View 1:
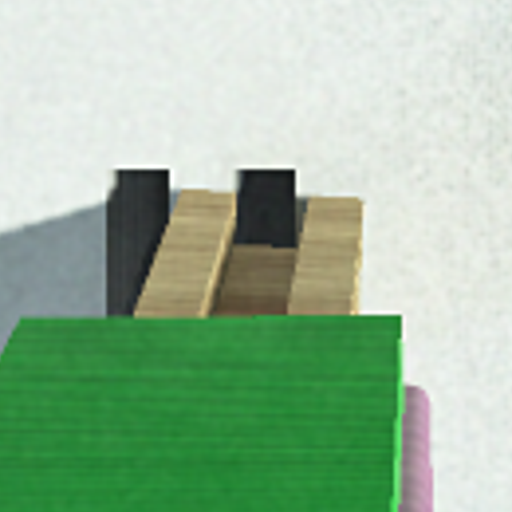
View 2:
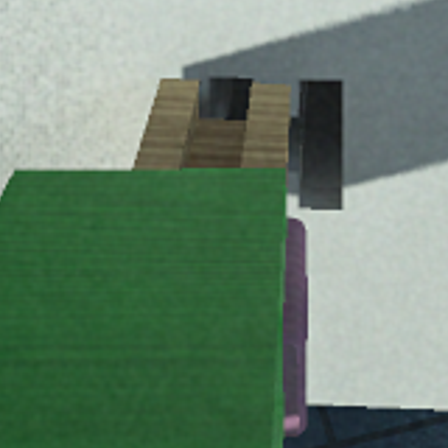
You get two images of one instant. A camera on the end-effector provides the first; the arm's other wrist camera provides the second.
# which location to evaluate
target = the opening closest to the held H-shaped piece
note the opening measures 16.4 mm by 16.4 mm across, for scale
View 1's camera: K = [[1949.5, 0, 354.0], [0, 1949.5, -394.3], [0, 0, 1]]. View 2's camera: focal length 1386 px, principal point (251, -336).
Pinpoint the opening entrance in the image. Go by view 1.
(200, 263)
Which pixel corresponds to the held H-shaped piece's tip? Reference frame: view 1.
(270, 279)
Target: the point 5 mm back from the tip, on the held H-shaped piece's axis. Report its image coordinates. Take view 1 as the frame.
(265, 303)
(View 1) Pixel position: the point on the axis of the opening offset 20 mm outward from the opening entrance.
(174, 352)
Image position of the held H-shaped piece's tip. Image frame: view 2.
(223, 142)
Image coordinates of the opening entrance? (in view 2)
(275, 143)
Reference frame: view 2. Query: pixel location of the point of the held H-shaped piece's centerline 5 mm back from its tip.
(220, 159)
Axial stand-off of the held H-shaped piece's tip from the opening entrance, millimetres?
2 mm
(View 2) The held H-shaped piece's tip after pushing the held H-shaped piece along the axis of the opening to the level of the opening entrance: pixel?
(225, 136)
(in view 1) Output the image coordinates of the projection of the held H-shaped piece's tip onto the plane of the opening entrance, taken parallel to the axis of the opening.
(271, 272)
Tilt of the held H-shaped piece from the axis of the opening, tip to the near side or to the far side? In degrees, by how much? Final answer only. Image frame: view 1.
Near side, 3°
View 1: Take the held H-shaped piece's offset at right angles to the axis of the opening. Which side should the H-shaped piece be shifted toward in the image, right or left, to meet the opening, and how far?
Left, 6 mm
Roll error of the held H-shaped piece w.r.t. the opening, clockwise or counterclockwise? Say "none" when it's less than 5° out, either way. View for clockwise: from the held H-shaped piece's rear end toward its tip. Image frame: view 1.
none
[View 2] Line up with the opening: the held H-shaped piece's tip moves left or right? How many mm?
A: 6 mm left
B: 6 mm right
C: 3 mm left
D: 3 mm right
B
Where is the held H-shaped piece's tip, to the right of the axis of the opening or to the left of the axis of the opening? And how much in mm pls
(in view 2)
Left, 6 mm
